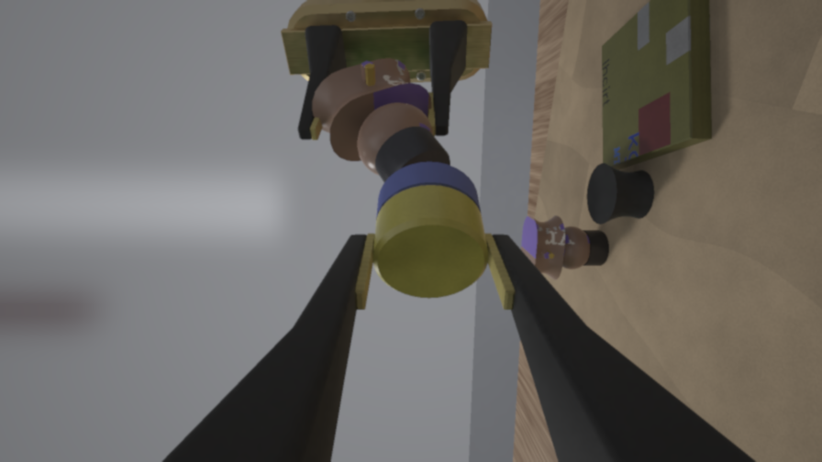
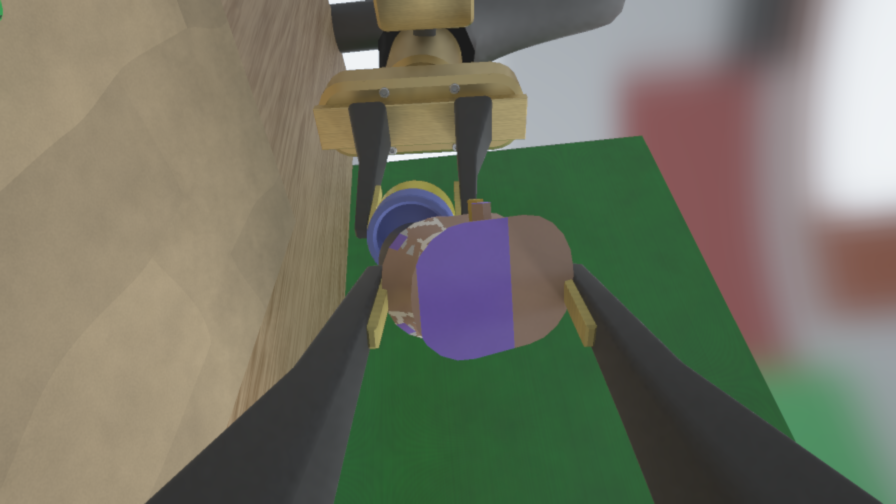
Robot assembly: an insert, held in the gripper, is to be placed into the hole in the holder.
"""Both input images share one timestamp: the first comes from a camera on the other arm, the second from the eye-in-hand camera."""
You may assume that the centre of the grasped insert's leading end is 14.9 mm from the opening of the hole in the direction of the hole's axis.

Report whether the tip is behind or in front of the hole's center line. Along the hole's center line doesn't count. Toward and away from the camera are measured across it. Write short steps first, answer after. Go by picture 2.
Picture 2: tip at [413, 259], hole at [411, 239]
Picture 1: tip at [422, 177], hole at [427, 203]
Let g be the gap along the axis, d the offset away from picture 2's camera, and s the offset to the right in picture 2
s ≈ 1.7 mm
In picture 2 it looks 5.7 mm out along the axis: 0.32 g + 0.95 d - 0.02 s = 5.7
In picture 1 it looks 8.3 mm out along the axis: 0.63 g - 0.76 d - 0.16 s = 8.3
Solving: g = 14.9 mm, d = 1.0 mm
So: behind

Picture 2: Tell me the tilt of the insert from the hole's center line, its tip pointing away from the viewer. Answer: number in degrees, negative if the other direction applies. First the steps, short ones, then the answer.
Tip at [413, 259]
30 mm back along its center line: [464, 275]
If it were straight, that would be at [404, 305]
The difference has a component of 34.9 px toward the viewer
At about 3.99 px/mm, that's 34.9 / 3.99 = 8.7 mm
Its tail end leans asin(8.7 / 30) = 17° that way, so its tip points away from the viewer
So: 17

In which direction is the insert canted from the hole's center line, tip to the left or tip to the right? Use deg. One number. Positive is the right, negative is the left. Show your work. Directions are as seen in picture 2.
Tip at [413, 259]
30 mm back along its center line: [464, 275]
If it were straight, that would be at [404, 305]
The difference has a component of 52.5 px to the right
At about 4.34 px/mm, that's 52.5 / 4.34 = 12.1 mm
Its tail end leans asin(12.1 / 30) = 24° that way, so its tip points to the left
So: -24
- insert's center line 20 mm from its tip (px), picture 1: [393, 138]
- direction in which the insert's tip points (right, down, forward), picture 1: [0.47, 0.71, -0.52]
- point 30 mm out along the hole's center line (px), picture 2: [403, 275]
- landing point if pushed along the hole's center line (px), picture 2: [416, 243]
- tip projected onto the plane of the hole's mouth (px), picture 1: [422, 207]
